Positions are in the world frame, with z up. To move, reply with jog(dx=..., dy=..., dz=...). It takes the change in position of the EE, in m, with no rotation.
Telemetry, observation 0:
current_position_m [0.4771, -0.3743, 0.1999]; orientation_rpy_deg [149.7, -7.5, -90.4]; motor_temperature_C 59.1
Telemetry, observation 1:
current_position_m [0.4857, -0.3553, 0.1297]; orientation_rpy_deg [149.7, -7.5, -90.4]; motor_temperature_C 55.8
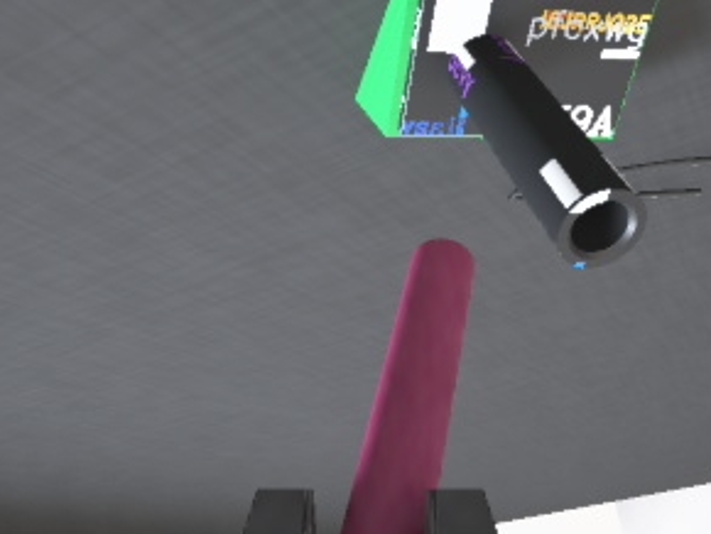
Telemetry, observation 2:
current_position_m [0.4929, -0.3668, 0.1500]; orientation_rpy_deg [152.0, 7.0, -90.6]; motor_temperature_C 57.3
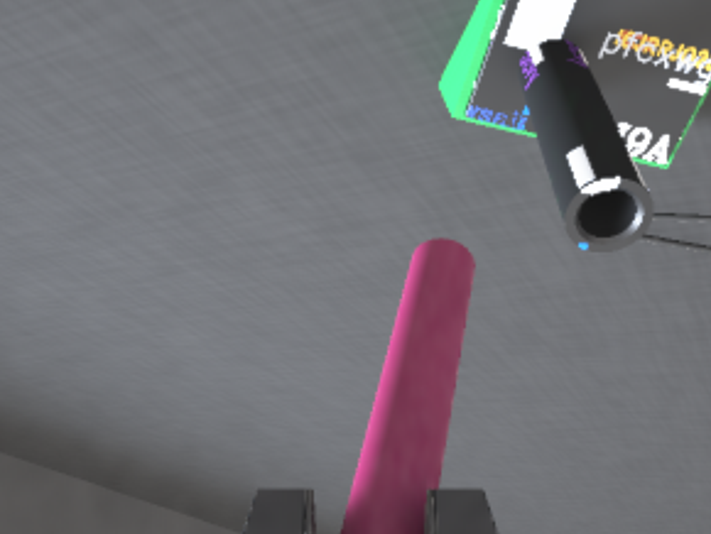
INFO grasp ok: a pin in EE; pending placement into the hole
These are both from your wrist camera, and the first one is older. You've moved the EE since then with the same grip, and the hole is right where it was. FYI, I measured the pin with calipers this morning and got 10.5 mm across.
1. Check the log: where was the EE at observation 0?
[0.4771, -0.3743, 0.1999]
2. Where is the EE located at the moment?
[0.4929, -0.3668, 0.1500]
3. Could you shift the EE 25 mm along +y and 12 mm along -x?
jog(dx=-0.0120, dy=0.0250, dz=0.0000)
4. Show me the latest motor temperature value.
57.3 C
